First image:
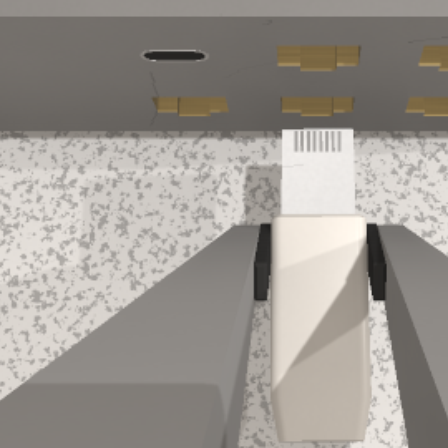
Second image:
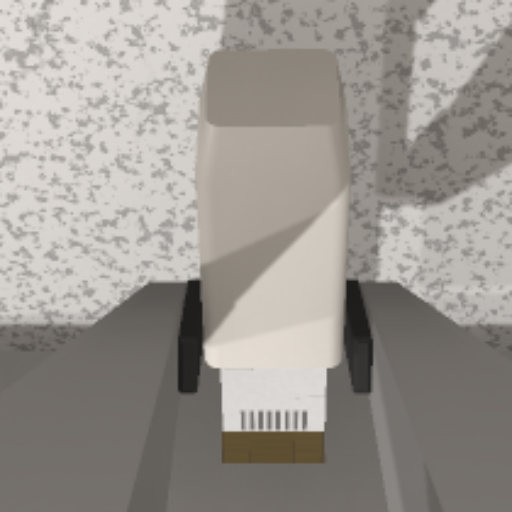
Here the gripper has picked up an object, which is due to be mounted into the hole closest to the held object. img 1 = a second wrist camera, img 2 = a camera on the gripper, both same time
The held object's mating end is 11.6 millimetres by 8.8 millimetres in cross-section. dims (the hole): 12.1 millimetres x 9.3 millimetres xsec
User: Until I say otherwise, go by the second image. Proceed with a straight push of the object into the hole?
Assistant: Yes. It's lined up and straight, so guide it straight in.
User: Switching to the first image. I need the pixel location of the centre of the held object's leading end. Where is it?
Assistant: (317, 134)
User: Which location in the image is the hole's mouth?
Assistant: (317, 104)
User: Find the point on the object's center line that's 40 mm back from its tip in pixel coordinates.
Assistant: (320, 385)
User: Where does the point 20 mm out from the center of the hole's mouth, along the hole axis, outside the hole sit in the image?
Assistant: (317, 221)
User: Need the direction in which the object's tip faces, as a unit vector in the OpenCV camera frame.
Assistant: [-0.01, -0.94, 0.34]
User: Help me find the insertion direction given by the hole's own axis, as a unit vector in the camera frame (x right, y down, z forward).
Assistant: [0.00, -0.94, 0.34]
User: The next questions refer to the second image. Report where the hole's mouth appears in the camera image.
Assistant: (273, 438)
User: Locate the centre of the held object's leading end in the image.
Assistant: (273, 410)
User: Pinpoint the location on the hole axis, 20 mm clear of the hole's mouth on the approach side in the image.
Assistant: (274, 324)
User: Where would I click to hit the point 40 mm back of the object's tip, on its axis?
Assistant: (272, 150)
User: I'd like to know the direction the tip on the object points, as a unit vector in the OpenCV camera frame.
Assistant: [0.01, 0.77, 0.64]
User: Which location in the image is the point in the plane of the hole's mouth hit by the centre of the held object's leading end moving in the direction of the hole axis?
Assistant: (273, 438)
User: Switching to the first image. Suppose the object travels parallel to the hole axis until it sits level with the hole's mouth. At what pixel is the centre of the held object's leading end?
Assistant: (317, 104)
